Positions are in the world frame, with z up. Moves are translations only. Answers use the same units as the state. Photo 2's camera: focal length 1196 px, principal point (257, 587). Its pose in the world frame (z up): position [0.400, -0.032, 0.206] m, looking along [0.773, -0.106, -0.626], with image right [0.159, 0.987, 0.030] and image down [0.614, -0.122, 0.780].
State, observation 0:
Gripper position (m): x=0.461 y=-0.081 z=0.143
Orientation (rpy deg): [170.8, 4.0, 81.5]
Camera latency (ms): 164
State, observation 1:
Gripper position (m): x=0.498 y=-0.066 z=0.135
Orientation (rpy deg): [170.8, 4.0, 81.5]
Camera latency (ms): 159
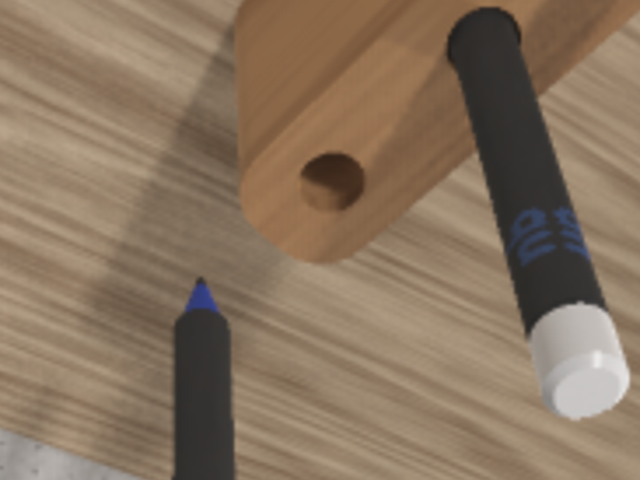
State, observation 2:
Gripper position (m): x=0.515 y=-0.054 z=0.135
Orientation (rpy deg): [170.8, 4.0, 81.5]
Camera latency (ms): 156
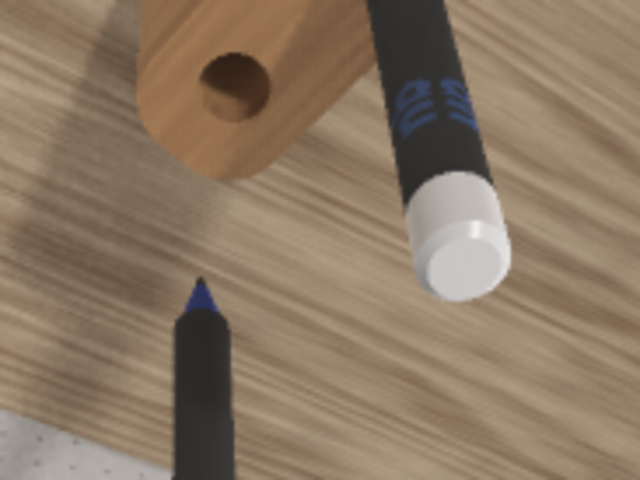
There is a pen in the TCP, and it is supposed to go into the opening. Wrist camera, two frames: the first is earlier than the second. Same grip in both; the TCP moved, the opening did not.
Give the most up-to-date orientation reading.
[170.8, 4.0, 81.5]
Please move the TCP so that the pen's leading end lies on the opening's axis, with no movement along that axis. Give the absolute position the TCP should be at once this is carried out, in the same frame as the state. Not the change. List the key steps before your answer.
Now at x=0.515 y=-0.054 z=0.135
Move by x=-0.029 y=0.010 z=0.000
x: 0.515 - 0.029 = 0.486
y: -0.054 + 0.010 = -0.044
z: 0.135 + 0.000 = 0.135
Final answer: x=0.486 y=-0.044 z=0.135
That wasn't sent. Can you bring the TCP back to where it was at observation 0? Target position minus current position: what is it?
x=-0.054 y=-0.027 z=0.008
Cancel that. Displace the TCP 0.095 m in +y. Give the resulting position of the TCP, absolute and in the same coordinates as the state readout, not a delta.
x=0.515 y=0.041 z=0.135
